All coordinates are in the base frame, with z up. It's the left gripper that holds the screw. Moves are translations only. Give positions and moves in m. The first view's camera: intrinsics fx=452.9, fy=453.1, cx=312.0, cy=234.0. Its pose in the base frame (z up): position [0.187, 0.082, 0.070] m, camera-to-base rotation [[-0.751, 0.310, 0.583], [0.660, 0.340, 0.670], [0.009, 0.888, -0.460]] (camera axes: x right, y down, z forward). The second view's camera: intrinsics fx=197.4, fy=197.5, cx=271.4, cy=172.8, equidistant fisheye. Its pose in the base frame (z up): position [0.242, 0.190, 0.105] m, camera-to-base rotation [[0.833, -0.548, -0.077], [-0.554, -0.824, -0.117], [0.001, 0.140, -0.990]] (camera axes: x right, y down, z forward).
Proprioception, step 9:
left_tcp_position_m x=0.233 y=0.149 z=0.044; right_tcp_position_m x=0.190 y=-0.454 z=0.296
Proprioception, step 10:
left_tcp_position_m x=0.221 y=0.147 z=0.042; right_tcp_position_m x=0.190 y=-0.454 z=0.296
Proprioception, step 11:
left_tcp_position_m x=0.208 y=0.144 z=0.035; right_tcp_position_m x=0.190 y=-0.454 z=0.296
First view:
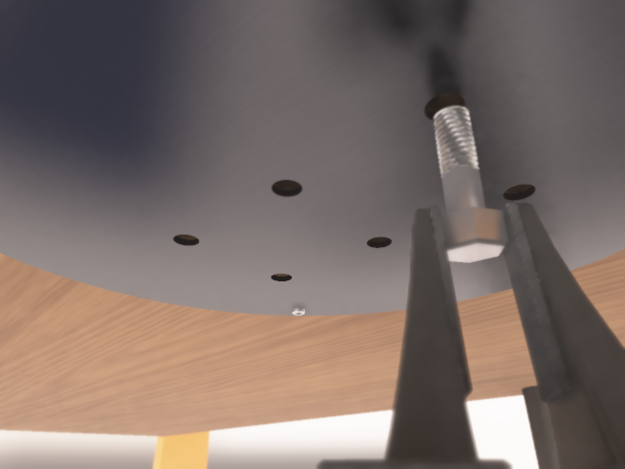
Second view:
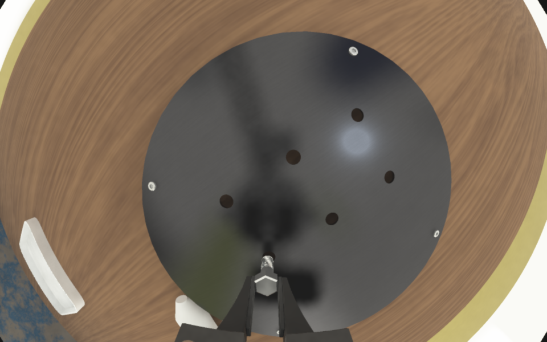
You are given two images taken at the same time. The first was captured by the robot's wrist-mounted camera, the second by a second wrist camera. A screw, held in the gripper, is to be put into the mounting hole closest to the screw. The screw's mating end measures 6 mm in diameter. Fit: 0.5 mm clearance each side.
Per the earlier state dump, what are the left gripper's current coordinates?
x=0.208 y=0.144 z=0.035
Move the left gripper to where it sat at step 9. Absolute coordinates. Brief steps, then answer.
Now at x=0.208 y=0.144 z=0.035
Move by x=0.025 y=0.005 z=0.009
x: 0.208 + 0.025 = 0.233
y: 0.144 + 0.005 = 0.149
z: 0.035 + 0.009 = 0.044
Answer: x=0.233 y=0.149 z=0.044
